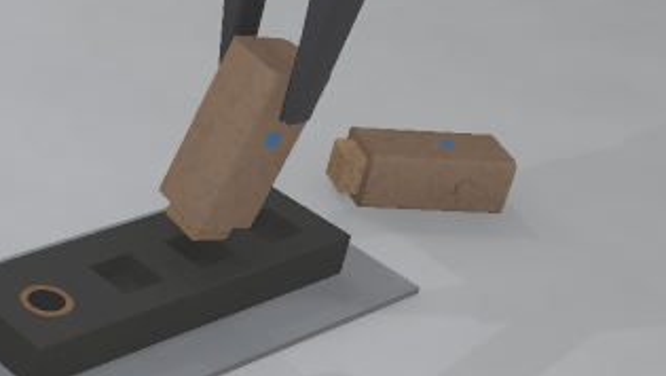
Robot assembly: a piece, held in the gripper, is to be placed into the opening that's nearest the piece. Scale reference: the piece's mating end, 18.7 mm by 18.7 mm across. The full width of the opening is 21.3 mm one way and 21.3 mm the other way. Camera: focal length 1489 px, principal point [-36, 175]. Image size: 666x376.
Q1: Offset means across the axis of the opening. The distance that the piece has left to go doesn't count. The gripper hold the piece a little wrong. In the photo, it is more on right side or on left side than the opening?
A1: Left side

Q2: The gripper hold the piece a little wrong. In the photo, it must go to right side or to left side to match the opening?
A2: Right side

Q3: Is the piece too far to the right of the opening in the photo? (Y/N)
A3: N

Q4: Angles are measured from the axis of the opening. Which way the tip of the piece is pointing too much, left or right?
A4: It points too much to the left.
